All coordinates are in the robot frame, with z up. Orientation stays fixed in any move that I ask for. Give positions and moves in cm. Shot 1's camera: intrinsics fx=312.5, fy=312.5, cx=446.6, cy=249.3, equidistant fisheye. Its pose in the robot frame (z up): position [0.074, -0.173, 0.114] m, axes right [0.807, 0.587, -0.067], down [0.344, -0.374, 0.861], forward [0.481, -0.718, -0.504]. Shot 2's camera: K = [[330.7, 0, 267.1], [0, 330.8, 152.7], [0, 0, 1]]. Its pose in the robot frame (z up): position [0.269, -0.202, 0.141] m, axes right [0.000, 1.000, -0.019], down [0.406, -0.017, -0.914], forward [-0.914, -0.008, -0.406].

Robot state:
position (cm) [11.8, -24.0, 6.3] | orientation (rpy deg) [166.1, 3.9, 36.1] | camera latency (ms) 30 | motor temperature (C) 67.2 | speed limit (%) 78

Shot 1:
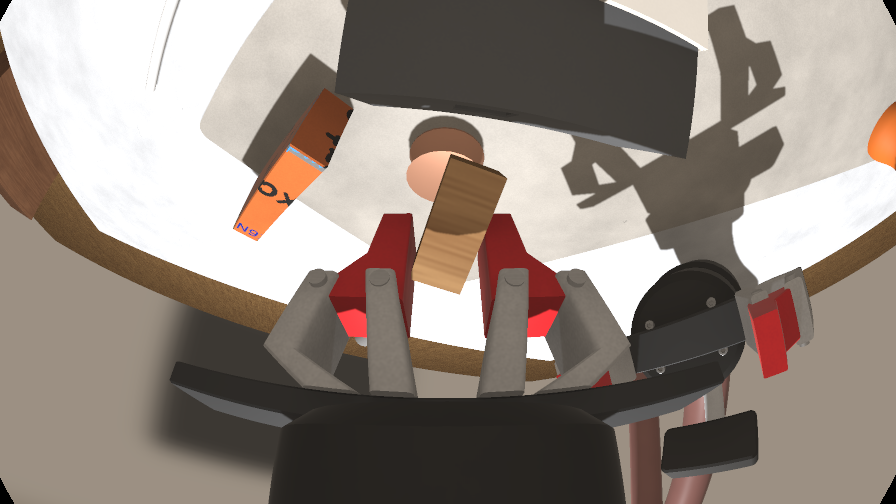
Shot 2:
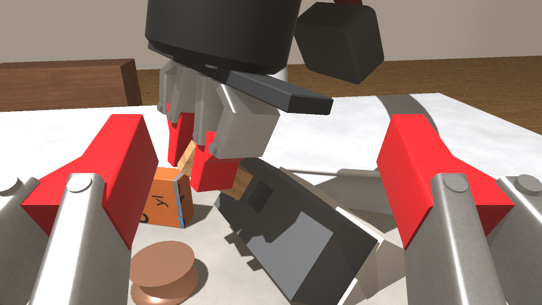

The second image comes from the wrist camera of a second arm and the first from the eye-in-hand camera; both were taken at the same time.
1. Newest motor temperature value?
67.2 C
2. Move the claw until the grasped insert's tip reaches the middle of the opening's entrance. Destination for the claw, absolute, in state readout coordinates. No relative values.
[11.3, -23.1, 5.2]
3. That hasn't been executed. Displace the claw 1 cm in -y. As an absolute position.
[11.8, -25.0, 6.3]
